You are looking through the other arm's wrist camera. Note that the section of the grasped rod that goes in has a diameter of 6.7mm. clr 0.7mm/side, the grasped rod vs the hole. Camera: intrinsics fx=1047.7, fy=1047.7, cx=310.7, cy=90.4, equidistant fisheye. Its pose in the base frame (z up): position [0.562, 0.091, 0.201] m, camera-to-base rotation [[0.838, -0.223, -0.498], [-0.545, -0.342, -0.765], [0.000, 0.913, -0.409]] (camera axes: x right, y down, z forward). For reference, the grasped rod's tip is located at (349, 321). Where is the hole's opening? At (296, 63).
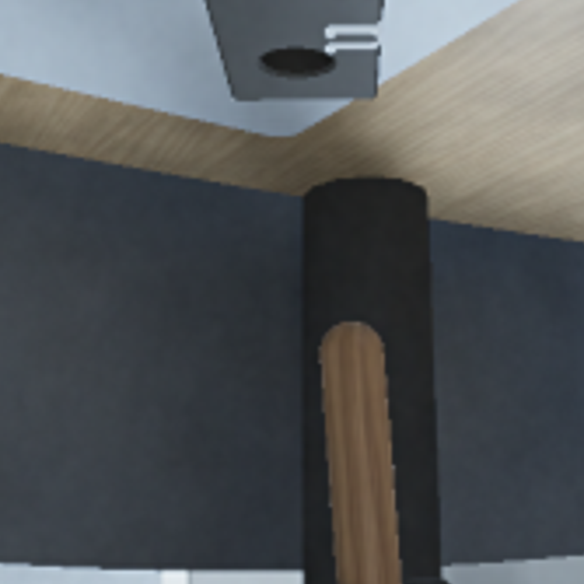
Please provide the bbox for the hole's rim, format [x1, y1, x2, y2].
[260, 49, 332, 76]
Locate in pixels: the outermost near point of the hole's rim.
(295, 49)
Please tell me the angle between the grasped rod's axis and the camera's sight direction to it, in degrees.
86°
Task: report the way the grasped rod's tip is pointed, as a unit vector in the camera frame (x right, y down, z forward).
[-0.07, -0.96, 0.28]
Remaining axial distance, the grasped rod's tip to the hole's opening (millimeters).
29.4 mm
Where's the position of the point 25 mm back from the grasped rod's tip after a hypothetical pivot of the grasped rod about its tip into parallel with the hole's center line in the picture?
(350, 555)
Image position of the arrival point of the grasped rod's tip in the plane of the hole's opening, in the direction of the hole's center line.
(346, 65)
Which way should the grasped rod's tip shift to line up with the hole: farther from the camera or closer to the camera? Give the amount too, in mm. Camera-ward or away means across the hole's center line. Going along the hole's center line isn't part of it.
closer, 0.8 mm
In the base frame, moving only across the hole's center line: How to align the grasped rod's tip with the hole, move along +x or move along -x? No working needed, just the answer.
-x
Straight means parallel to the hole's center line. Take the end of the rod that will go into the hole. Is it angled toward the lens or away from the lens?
Toward the lens
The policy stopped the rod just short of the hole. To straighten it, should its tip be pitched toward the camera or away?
Its tip should be pitched away from the camera.
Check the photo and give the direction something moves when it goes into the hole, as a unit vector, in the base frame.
[0.03, 0.05, -1.00]
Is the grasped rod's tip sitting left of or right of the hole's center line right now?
right
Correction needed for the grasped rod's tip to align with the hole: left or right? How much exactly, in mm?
left, 5.8 mm
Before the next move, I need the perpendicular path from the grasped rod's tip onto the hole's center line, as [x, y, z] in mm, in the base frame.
[-4.5, 3.7, 0.0]
